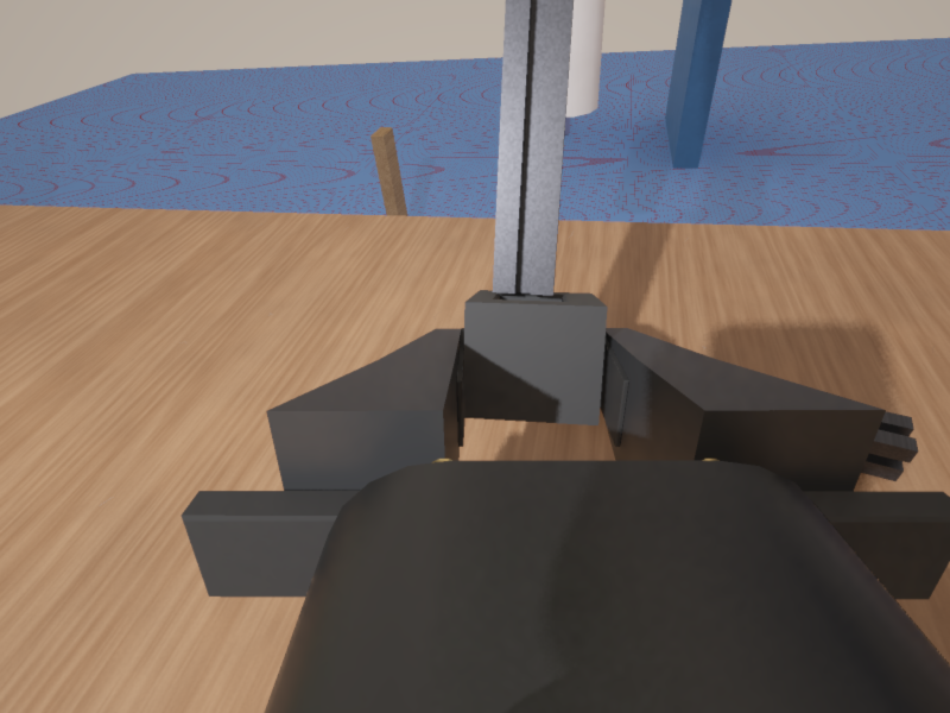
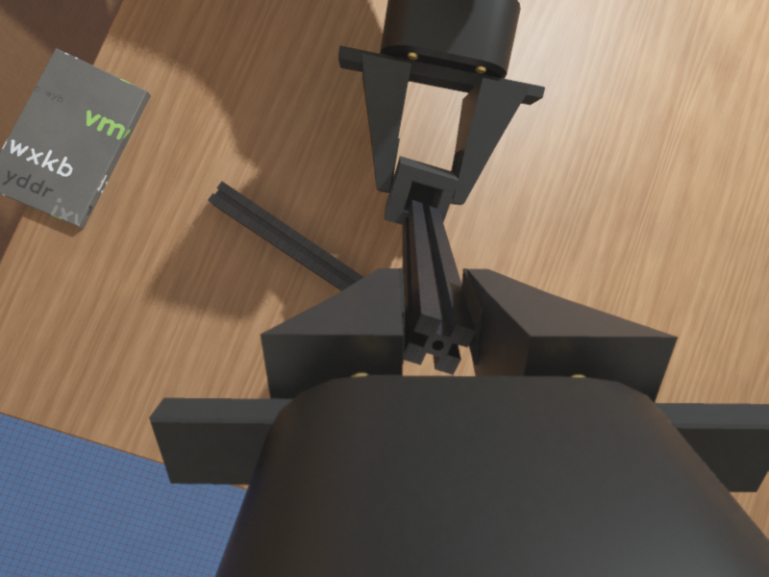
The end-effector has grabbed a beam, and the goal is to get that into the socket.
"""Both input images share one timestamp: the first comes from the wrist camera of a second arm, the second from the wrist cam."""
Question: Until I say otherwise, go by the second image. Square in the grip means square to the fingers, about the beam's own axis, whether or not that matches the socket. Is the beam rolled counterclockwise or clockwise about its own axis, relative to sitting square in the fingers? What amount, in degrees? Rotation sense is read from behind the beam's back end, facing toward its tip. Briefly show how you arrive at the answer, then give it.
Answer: Across its tip, its midline runs from (407, 213) to (433, 222)
Square in the fingers, that would run from (406, 217) to (434, 218)
So it's rolled about 19° clockwise
Answer: clockwise, 19 degrees
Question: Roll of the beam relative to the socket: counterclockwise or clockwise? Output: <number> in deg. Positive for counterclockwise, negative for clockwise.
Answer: -3
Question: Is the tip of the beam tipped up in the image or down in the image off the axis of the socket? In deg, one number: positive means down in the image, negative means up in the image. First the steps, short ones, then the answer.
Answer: Tip at (420, 217)
50 mm back along its center line: (425, 251)
If it were straight, that would be at (427, 250)
The difference has a component of 1.4 px down in the image
At about 2.28 px/mm, that's 1.4 / 2.28 = 0.6 mm
Its back end leans asin(0.6 / 50) = 1° that way, so its tip points up in the image
Answer: -1
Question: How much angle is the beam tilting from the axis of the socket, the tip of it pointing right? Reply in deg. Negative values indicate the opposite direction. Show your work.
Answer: Tip at (420, 217)
50 mm back along its center line: (425, 251)
If it were straight, that would be at (427, 250)
The difference has a component of 2.6 px left
At about 2.41 px/mm, that's 2.6 / 2.41 = 1.1 mm
Its back end leans asin(1.1 / 50) = 1° that way, so its tip points right
Answer: 1
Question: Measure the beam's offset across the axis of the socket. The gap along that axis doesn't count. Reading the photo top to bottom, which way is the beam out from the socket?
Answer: Toward the bottom
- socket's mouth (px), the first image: (530, 296)
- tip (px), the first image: (524, 291)
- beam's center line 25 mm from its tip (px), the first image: (530, 192)
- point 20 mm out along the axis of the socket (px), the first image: (534, 212)
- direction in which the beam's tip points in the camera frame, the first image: [-0.04, 0.98, 0.20]
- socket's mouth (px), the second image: (422, 201)
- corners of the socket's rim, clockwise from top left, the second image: (412, 181), (442, 190), (432, 220), (403, 211)
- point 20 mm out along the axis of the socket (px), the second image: (425, 211)
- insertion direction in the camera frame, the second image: [0.02, -0.42, 0.91]
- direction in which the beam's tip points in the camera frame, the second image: [0.04, -0.43, 0.90]
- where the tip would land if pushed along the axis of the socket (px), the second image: (420, 217)
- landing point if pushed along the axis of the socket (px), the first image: (524, 293)
